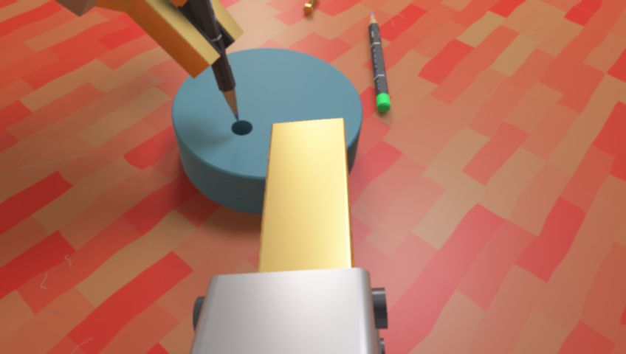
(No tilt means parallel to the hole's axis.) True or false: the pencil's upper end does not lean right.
true
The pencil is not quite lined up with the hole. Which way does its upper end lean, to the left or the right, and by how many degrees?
To the left, 10°
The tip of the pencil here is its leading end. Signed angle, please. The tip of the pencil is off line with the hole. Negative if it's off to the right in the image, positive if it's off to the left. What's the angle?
-10°
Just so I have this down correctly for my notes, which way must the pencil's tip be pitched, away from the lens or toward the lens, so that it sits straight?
Away
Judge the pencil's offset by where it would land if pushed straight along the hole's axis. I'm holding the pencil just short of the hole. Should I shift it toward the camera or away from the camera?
I should shift it away from the camera.
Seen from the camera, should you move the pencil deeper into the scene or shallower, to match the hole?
Deeper
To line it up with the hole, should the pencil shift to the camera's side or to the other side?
the other side
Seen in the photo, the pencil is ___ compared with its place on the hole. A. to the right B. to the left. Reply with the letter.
B
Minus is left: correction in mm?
1.4 mm
